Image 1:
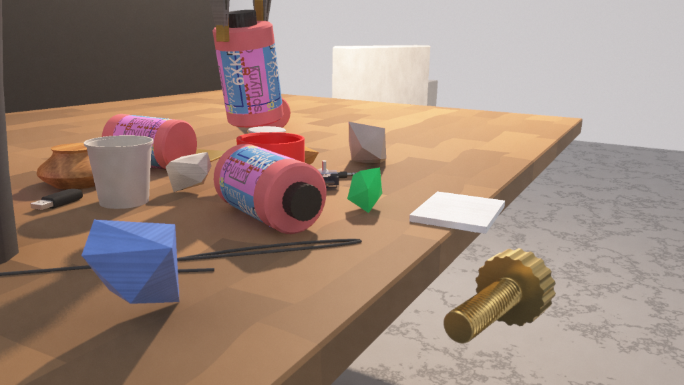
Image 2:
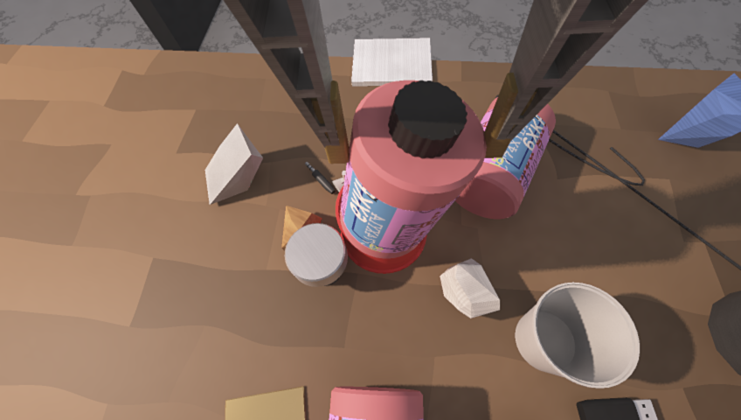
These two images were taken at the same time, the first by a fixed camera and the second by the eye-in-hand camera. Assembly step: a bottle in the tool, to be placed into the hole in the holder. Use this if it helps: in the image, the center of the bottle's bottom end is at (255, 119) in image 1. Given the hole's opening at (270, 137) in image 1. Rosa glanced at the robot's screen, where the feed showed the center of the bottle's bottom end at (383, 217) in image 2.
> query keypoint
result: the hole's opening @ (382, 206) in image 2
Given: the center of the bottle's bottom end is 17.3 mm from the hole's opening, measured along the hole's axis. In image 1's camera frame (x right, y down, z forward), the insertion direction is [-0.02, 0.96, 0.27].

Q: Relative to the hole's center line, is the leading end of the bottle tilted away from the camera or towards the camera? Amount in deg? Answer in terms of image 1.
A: away, 8 degrees
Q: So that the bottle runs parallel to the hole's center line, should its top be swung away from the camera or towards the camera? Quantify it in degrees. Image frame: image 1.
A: away, 8 degrees
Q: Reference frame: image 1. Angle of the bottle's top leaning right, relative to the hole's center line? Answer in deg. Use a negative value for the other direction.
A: -7
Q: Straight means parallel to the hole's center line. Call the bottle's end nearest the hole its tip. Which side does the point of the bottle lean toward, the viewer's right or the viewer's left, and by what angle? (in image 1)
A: The viewer's right, 7°
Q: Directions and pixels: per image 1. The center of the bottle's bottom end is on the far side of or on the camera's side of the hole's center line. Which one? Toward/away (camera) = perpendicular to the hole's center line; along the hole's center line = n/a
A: far side
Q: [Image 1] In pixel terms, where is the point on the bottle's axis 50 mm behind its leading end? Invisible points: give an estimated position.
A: (248, 68)
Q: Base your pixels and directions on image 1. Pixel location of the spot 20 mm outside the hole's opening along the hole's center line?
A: (270, 117)
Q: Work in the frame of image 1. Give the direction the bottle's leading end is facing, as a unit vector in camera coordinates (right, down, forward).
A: [0.08, 0.90, 0.42]
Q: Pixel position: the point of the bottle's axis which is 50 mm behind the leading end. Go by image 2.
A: (400, 178)
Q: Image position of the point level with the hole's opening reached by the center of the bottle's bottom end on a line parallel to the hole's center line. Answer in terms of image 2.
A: (383, 227)
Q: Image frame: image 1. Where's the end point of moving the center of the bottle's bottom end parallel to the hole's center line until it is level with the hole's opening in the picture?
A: (256, 136)
